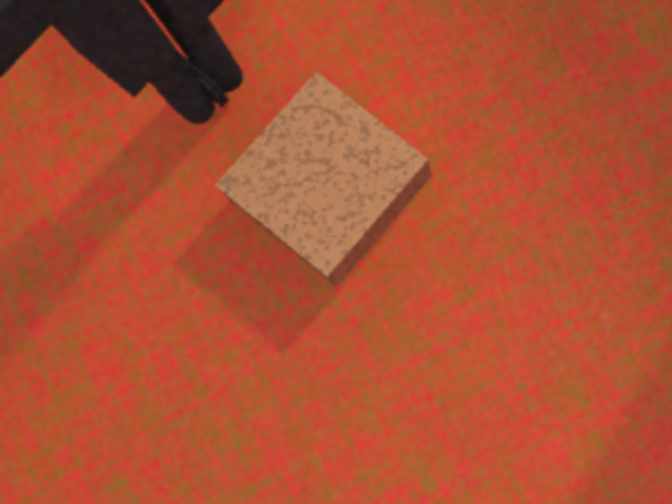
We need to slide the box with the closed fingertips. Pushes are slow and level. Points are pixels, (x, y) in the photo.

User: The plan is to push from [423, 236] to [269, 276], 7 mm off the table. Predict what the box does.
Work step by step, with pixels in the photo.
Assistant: In the photo, it goes mostly left.
The center of mass is at [326, 180].
The push's line passes below the center of mass.
Pushing left, below the center of mass, turns it clockwise.
Answer: It slides, and turns clockwise by about 30° (seen from above).
